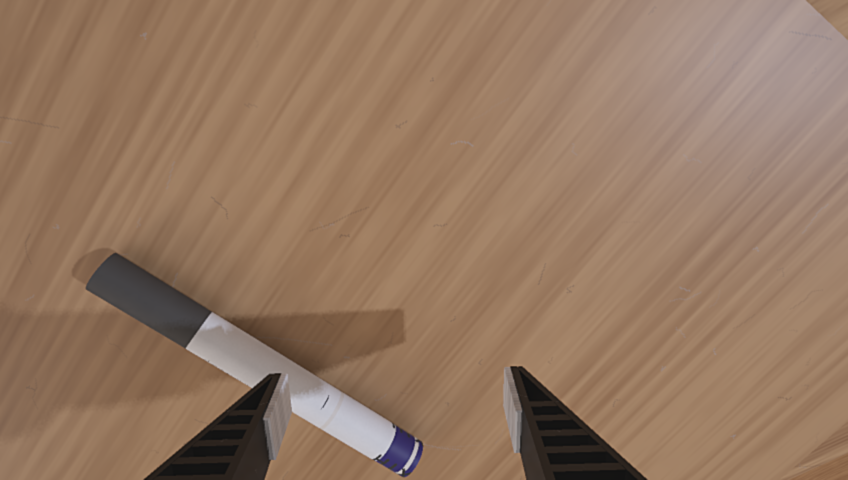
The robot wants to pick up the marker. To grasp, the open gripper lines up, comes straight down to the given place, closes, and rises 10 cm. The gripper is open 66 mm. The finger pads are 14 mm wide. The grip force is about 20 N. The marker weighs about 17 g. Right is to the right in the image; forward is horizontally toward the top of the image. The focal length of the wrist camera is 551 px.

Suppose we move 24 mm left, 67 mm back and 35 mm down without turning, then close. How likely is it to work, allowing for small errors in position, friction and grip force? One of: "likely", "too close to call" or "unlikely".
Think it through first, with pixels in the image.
Open fingertips: (263, 479) and (424, 474)
Their height above the table: 13 mm
Way in: clear.
The fingers overlap it by 4 mm from their tips.
They meet a corner or a slope.
That's too steep for friction to hold.
Answer: unlikely
